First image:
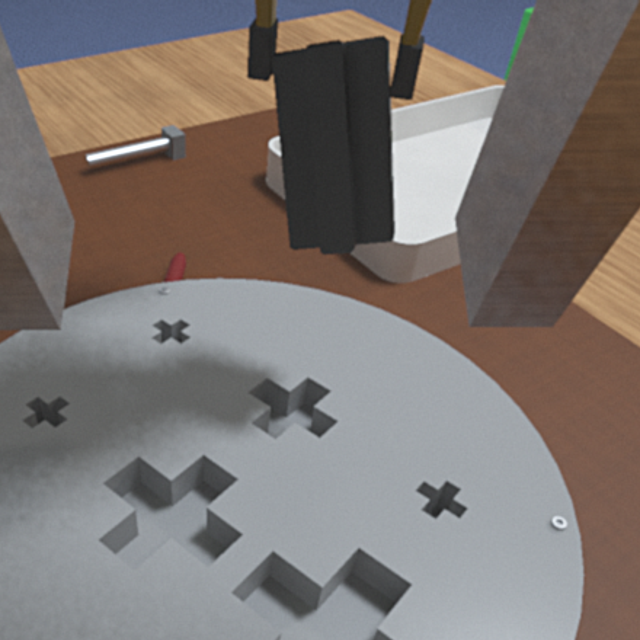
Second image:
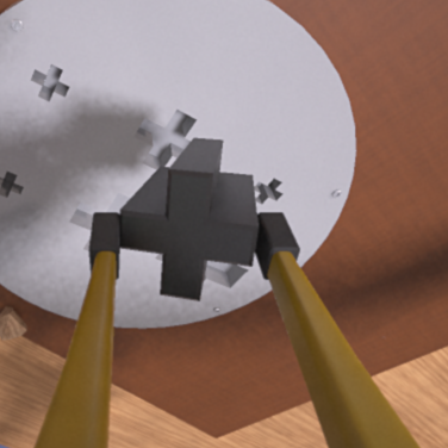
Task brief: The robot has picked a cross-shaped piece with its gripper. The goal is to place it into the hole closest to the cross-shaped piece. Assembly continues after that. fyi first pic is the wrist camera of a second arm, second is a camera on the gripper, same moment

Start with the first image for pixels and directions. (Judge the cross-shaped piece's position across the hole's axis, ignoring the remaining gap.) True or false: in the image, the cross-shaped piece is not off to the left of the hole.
True

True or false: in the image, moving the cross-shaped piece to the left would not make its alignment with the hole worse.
True

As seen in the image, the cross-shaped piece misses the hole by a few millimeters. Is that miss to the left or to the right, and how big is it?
To the right, 10.0 mm

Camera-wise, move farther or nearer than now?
Nearer

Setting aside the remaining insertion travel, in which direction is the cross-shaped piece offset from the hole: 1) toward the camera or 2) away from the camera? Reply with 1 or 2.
2

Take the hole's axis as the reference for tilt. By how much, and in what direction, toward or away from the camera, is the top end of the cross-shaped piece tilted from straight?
20.6° away from the camera

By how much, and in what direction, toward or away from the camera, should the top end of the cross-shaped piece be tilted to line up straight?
20.6° toward the camera

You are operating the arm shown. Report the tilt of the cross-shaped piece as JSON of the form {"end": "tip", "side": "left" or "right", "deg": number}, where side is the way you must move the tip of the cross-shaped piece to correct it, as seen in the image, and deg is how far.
{"end": "tip", "side": "left", "deg": 13.0}
